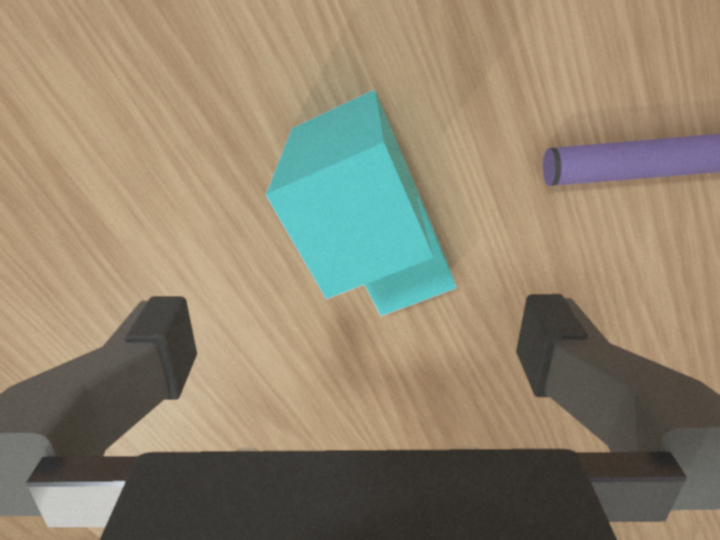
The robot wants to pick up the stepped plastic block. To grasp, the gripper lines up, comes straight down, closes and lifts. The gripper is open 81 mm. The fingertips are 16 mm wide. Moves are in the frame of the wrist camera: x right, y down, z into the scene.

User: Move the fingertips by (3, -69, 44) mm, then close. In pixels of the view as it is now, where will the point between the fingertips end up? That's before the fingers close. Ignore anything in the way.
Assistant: (365, 103)

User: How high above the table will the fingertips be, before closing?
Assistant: 44 mm

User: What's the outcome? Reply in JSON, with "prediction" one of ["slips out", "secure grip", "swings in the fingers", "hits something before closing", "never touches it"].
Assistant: {"prediction": "slips out"}
